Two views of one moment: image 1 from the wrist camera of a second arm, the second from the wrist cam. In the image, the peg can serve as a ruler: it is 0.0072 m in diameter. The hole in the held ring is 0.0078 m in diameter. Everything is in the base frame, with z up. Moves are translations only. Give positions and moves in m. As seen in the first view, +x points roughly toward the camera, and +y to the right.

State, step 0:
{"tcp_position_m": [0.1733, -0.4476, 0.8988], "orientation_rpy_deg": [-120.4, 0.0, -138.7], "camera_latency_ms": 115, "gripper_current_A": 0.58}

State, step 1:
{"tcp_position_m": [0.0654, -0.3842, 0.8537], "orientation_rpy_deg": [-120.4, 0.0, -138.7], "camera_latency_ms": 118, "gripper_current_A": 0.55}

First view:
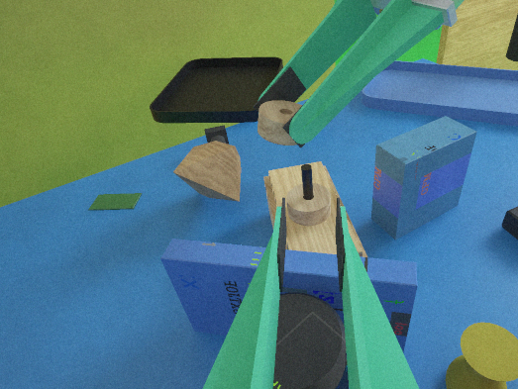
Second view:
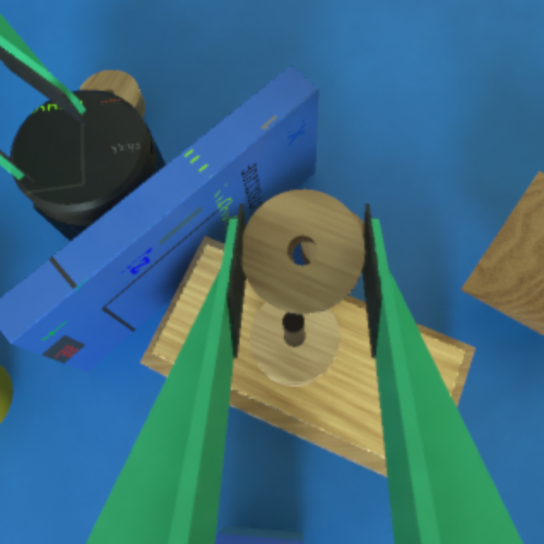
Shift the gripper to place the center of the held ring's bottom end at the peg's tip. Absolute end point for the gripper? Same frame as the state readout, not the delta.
[0.0602, -0.3722, 0.8237]

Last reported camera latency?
118 ms
